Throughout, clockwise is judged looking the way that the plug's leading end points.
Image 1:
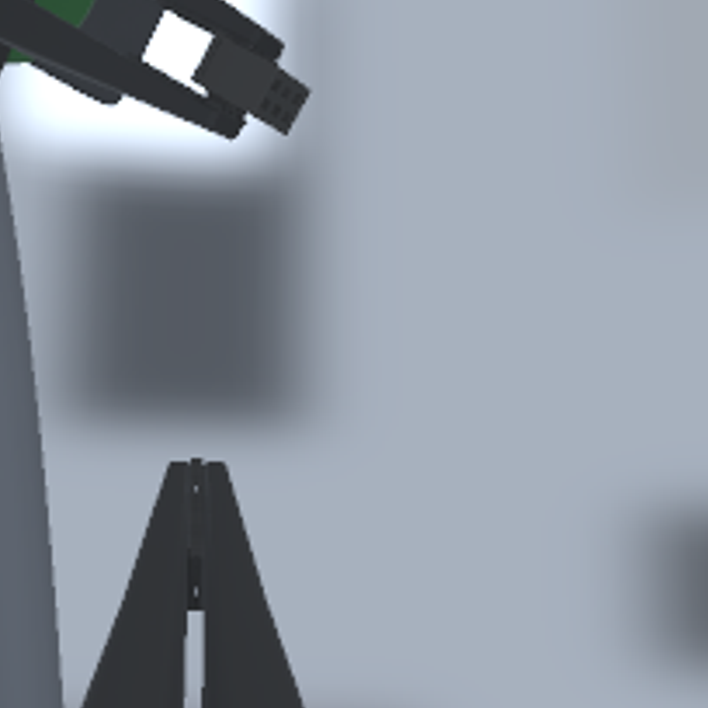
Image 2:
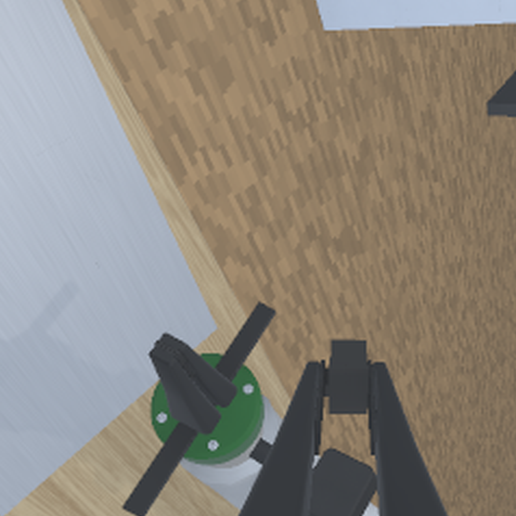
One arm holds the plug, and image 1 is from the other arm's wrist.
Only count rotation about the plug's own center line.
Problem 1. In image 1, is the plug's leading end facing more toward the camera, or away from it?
toward
